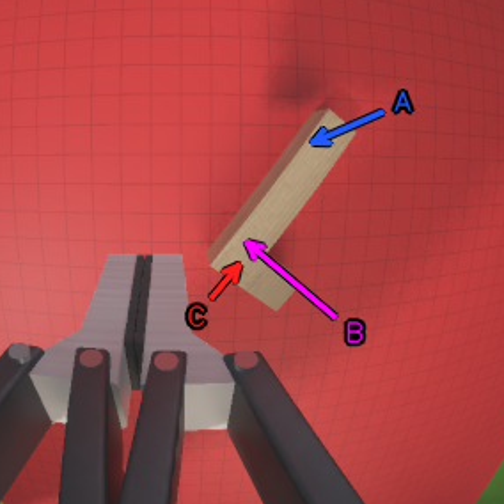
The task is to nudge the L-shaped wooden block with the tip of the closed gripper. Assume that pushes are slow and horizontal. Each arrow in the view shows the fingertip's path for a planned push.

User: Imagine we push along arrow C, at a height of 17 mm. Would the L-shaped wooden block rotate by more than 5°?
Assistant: No
